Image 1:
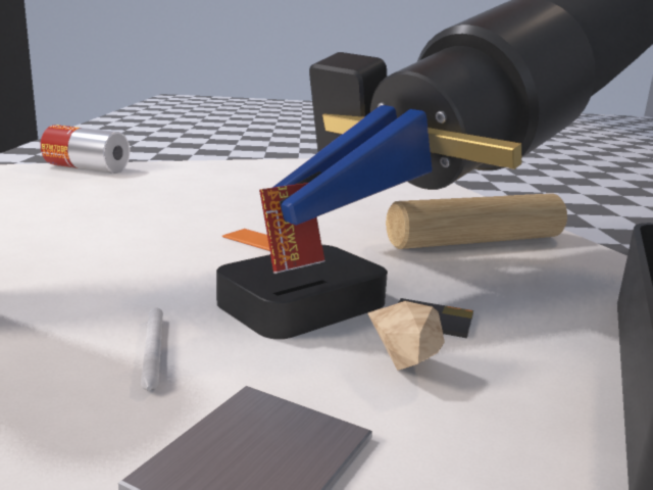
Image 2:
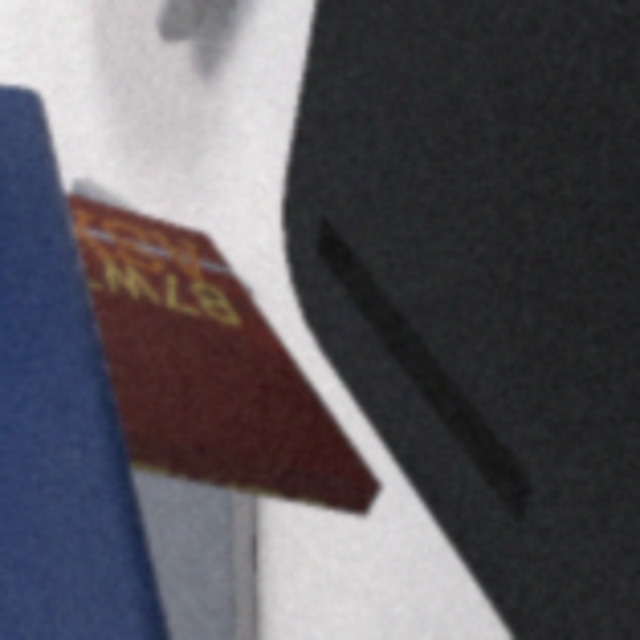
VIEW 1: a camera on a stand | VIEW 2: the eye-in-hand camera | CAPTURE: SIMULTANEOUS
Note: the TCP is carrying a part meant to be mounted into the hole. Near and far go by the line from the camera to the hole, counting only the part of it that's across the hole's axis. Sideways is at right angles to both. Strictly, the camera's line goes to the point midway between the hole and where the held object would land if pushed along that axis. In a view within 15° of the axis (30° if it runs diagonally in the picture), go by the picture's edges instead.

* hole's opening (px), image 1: [300, 287]
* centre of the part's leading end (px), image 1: [300, 267]
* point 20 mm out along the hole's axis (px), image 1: [302, 239]
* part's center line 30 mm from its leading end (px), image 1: [286, 190]
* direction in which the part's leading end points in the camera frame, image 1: [0.17, 0.98, 0.05]
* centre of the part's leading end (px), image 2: [279, 357]
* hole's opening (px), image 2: [408, 349]
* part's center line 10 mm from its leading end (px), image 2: [155, 325]
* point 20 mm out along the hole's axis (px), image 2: [131, 381]
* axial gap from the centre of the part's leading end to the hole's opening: 9.0 mm
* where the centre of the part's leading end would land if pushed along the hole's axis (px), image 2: [398, 344]
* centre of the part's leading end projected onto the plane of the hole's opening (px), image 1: [299, 288]
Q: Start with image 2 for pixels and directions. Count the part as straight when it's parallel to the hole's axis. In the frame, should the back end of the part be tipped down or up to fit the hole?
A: down
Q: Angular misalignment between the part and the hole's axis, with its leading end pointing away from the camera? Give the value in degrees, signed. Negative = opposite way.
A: +14
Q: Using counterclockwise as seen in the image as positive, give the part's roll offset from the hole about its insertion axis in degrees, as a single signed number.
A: 2
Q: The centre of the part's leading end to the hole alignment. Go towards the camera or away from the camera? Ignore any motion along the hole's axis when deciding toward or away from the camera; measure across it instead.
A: towards
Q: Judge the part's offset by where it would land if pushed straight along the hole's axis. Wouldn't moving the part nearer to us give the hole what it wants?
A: Yes
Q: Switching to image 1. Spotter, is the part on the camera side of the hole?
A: Yes
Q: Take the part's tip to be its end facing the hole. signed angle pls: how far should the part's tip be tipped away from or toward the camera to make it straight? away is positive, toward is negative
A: +16°
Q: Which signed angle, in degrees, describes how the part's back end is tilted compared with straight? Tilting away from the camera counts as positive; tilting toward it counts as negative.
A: +16°
